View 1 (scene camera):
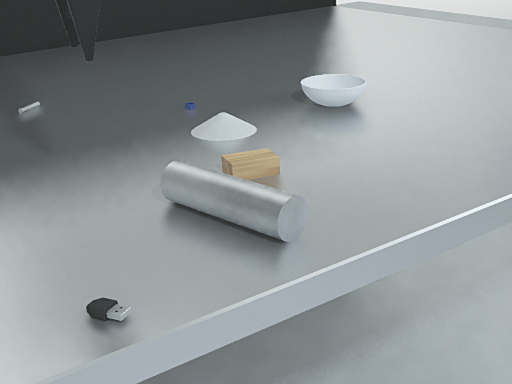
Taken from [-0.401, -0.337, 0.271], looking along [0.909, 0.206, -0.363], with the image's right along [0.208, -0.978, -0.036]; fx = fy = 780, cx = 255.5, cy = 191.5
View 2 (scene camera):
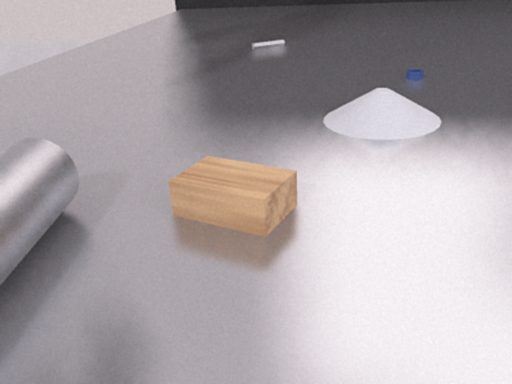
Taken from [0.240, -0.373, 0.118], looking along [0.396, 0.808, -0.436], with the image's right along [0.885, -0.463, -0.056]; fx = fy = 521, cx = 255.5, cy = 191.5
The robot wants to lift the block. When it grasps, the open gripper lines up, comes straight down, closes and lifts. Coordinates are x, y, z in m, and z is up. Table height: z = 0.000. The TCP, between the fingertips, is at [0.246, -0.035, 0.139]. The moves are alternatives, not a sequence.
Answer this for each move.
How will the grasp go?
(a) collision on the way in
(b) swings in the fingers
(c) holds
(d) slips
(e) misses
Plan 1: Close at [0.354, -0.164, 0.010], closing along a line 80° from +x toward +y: d
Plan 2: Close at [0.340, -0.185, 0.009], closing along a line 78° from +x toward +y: d
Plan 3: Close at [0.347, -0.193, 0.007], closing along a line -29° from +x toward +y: a
